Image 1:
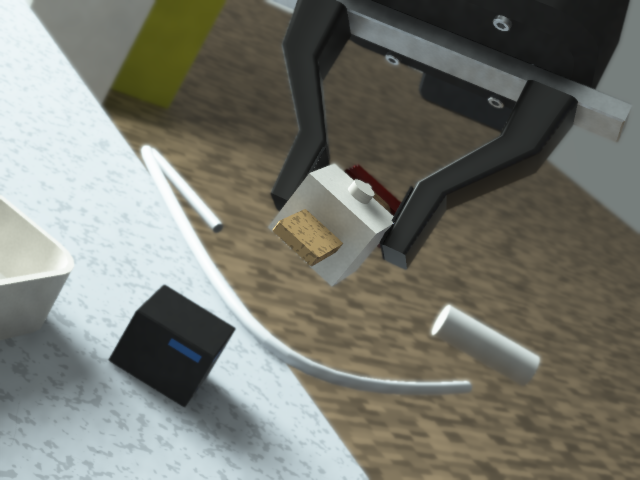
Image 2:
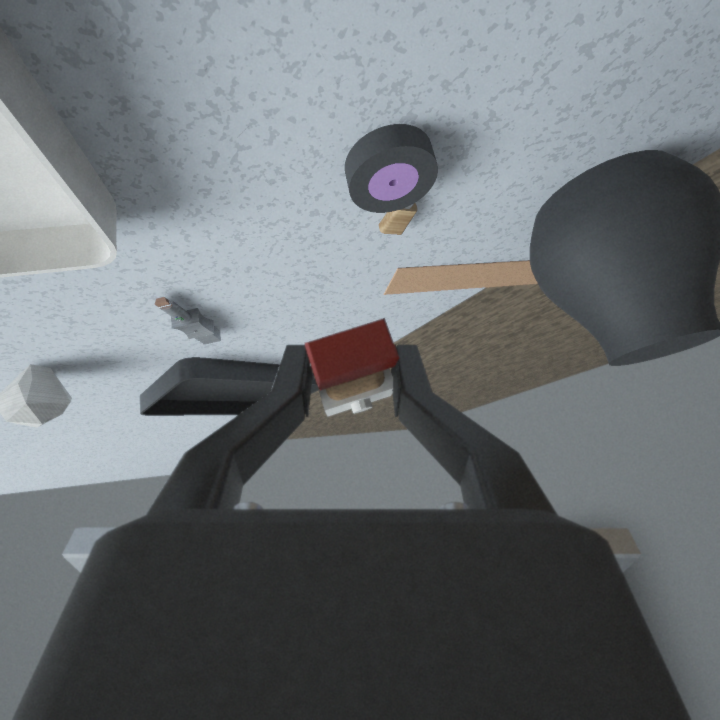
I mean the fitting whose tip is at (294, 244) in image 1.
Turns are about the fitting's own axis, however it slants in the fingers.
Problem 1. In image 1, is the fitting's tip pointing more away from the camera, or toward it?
Toward

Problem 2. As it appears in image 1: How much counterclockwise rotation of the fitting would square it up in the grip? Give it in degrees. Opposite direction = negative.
18

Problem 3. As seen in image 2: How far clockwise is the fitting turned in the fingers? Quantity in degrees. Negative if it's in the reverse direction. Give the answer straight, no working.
-18

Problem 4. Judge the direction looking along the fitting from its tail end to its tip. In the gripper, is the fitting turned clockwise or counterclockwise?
Counterclockwise

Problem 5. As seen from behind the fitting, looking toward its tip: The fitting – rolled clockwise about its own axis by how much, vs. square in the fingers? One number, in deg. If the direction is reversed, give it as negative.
-18
